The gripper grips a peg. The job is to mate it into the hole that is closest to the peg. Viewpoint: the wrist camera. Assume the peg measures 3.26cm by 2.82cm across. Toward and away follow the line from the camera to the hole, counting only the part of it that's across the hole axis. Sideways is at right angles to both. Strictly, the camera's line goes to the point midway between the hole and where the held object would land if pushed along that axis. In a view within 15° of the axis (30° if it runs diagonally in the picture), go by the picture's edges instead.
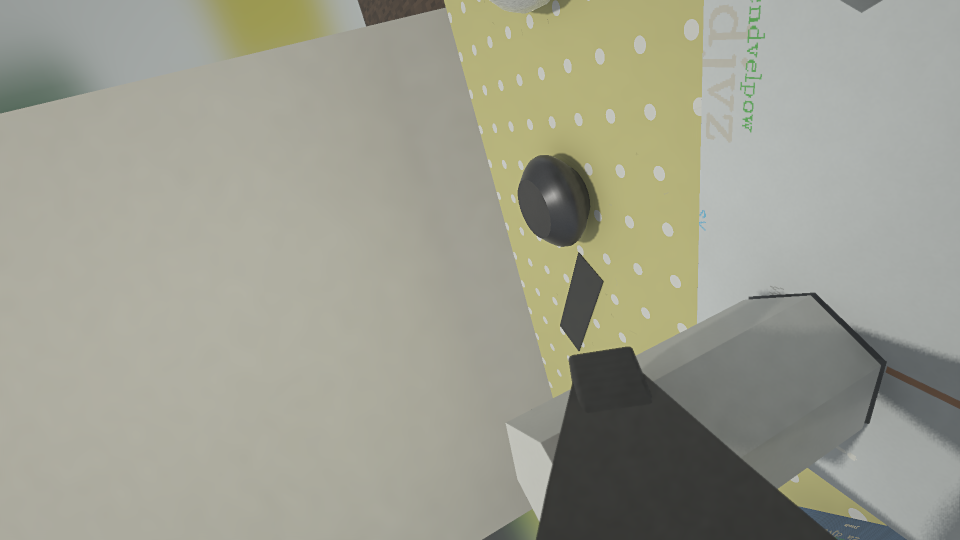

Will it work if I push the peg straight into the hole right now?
Yes. It's lined up and straight, so slide it straight in.
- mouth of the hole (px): [804, 355]
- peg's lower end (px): [798, 359]
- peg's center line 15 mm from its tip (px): [748, 389]
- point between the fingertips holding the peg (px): [609, 438]
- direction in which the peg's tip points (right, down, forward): [0.88, -0.35, 0.31]
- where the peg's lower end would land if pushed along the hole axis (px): [804, 355]
